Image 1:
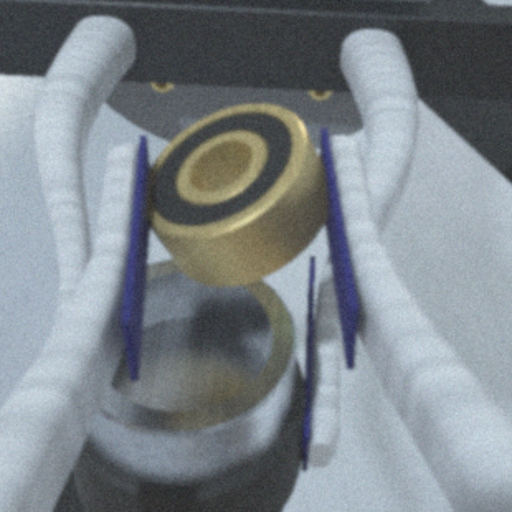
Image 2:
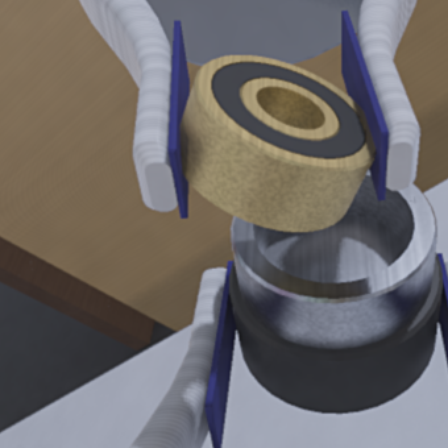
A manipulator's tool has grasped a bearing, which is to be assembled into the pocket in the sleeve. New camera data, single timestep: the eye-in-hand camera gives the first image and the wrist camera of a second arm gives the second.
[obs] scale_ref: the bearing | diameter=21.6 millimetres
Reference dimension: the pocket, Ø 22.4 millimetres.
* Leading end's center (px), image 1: (251, 214)
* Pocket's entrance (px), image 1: (184, 335)
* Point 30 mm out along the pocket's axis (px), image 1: (175, 146)
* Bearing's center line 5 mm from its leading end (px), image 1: (234, 187)
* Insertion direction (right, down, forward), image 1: [-0.03, 0.84, 0.55]
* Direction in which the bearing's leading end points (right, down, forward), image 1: [0.38, 0.73, 0.56]
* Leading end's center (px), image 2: (265, 169)
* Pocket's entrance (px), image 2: (334, 222)
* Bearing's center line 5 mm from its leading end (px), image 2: (279, 135)
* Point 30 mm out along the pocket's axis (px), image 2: (326, 25)
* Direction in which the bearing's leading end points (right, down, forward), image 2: [-0.39, 0.74, 0.55]
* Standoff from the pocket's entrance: 15.2 mm
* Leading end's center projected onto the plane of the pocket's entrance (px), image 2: (275, 257)
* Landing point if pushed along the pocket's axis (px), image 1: (249, 301)
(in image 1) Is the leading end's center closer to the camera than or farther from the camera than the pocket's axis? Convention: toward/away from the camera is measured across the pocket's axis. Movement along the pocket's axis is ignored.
Farther
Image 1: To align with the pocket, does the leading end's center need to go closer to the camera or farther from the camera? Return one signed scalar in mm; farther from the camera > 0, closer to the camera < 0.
-5.5
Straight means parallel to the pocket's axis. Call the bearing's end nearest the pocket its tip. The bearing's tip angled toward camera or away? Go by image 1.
away
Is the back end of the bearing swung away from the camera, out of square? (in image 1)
No
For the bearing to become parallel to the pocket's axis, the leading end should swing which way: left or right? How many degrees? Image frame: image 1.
Left, 24°
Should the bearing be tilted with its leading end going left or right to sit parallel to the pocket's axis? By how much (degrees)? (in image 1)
Left, 24°
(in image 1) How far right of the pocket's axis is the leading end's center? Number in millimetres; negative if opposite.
8.6
